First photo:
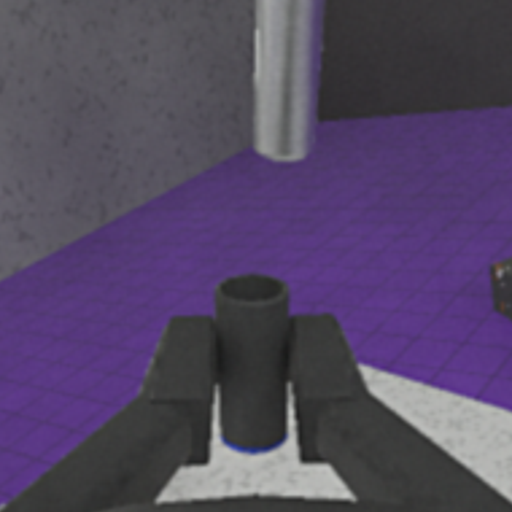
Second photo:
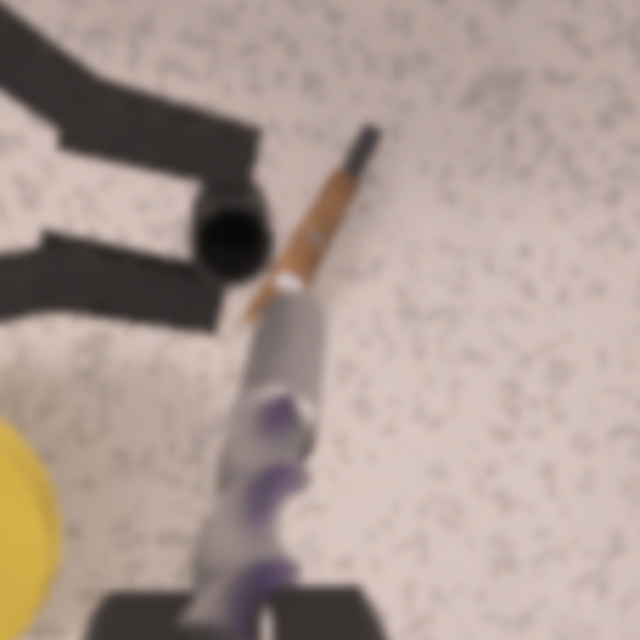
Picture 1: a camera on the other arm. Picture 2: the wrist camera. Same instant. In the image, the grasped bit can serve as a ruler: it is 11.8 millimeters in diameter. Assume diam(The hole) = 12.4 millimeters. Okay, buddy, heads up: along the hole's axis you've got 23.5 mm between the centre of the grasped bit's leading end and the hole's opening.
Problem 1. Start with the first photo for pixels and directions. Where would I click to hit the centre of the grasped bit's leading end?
[283, 152]
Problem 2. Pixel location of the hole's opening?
[251, 287]
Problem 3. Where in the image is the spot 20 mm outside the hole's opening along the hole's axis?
[250, 187]
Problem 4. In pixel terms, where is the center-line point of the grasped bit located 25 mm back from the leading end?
[290, 14]
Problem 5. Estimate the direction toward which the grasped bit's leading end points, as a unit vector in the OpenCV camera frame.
[-0.02, 0.84, 0.55]
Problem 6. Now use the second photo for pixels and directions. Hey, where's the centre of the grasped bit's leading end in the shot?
[292, 325]
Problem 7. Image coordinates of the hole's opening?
[231, 244]
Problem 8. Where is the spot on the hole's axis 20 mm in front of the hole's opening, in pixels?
[232, 265]
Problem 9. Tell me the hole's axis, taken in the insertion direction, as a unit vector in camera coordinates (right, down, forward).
[0.01, -0.43, 0.90]
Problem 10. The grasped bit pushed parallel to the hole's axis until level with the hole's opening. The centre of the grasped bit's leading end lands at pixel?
[286, 296]
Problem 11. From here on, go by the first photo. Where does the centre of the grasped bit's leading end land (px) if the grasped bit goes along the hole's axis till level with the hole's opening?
[282, 265]
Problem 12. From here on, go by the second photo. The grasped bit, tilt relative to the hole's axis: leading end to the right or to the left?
Right
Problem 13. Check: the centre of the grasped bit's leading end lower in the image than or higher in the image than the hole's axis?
Lower
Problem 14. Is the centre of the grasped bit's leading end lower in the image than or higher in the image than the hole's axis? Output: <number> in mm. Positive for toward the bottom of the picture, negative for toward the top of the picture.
+8.8
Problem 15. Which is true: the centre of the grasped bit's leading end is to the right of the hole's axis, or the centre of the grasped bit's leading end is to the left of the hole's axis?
Right
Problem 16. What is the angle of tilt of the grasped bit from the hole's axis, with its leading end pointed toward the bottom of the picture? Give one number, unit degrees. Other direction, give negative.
-1
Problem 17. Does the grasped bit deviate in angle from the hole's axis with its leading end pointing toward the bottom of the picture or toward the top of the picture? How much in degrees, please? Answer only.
Up, 1°
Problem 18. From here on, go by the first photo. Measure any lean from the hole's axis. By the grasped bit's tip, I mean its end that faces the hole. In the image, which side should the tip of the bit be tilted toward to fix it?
Right
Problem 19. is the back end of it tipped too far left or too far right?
right
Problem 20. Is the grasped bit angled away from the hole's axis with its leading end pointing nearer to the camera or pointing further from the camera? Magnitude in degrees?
Further, 5°
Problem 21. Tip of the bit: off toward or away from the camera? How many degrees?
Away, 5°
